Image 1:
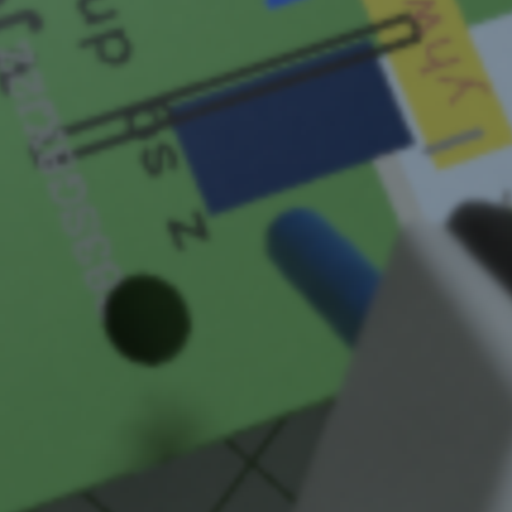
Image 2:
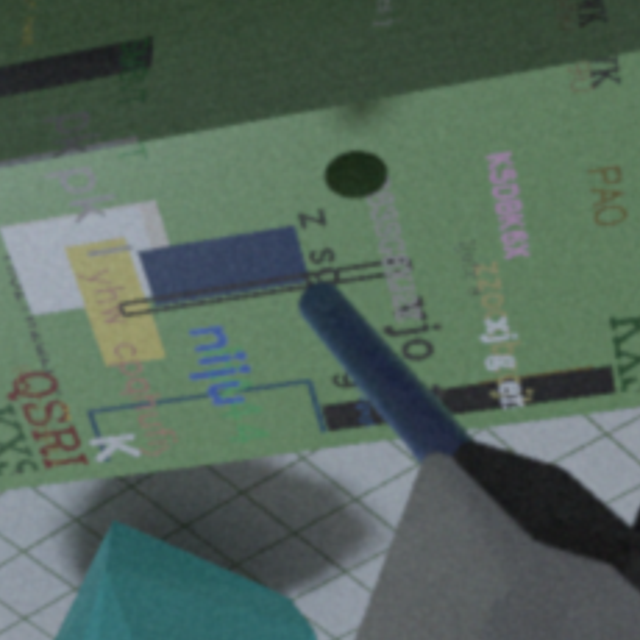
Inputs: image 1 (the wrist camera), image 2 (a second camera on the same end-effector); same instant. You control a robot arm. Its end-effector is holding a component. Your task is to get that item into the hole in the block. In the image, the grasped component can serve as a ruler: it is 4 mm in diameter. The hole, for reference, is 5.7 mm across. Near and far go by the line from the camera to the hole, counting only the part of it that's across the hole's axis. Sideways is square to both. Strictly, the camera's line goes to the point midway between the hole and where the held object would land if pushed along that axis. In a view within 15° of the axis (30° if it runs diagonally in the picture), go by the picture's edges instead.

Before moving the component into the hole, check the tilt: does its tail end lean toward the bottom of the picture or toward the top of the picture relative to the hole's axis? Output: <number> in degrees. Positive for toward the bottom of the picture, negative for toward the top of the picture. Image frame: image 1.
16.5

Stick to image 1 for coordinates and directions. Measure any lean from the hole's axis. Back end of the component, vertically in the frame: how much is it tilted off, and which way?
16.5°, down

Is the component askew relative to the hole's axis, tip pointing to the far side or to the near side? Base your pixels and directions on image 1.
far side

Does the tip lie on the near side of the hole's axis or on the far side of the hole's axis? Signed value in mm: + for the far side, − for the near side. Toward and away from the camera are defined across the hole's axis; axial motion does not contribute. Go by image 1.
4
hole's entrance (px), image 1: x=146, y=319
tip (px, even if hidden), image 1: x=297, y=240
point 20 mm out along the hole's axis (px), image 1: x=267, y=254
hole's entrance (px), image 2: x=356, y=174
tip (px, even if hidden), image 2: x=319, y=301
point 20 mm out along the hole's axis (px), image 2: x=368, y=324
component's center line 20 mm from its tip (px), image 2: x=390, y=385
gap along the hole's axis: 16 mm
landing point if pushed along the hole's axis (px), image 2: x=313, y=186
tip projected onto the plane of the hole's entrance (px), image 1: x=200, y=292

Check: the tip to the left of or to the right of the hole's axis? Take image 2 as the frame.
left
